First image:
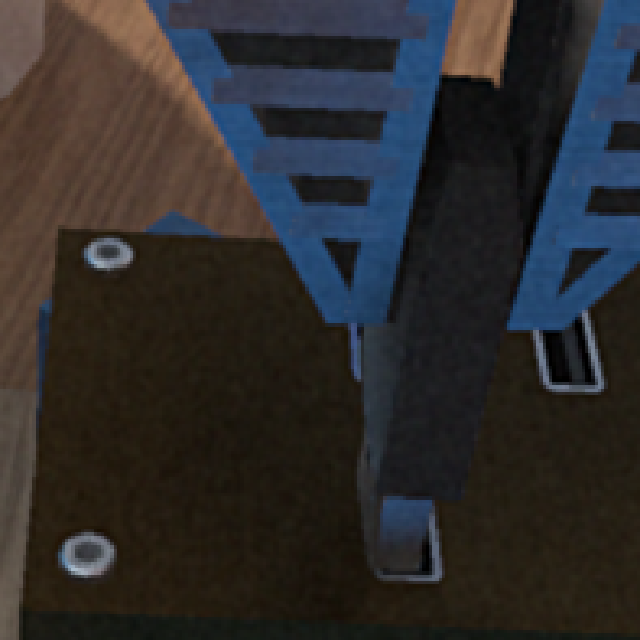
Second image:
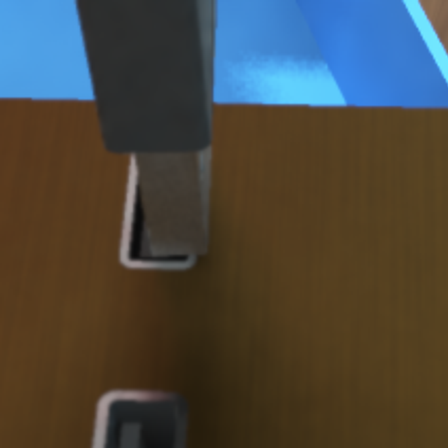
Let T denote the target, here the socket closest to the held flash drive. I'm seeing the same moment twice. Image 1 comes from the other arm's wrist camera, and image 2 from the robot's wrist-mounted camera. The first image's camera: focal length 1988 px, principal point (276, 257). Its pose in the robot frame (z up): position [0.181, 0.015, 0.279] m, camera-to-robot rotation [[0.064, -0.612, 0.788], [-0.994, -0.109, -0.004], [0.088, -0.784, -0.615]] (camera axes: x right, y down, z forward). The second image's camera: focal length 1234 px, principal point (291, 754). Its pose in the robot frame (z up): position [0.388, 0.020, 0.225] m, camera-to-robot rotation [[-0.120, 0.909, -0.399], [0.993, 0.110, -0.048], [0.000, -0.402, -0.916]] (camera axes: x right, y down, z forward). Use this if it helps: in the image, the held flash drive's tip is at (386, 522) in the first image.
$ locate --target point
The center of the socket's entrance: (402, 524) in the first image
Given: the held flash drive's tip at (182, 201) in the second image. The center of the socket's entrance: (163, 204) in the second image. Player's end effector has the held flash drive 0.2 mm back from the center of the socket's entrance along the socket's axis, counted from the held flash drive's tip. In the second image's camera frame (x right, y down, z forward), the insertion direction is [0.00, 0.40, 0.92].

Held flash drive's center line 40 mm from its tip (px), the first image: (464, 164)
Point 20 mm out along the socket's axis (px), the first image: (432, 357)
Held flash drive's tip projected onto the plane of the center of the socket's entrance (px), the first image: (385, 524)
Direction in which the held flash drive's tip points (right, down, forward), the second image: [0.03, 0.41, 0.91]
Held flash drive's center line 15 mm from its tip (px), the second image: (158, 27)
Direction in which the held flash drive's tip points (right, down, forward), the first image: [-0.12, 0.78, 0.62]
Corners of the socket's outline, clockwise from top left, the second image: (139, 149), (197, 150), (188, 263), (127, 261)

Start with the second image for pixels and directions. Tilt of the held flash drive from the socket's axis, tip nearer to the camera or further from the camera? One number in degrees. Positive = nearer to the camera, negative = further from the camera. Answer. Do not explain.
1

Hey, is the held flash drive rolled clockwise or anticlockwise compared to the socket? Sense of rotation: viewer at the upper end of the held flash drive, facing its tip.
Anticlockwise

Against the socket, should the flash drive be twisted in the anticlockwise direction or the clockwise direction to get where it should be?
clockwise
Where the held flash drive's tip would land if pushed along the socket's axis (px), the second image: (182, 204)
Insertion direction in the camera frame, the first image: [-0.09, 0.78, 0.62]

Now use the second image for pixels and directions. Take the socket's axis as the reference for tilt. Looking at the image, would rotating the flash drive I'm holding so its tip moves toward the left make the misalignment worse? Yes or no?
No

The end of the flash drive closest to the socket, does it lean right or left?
It leans right.
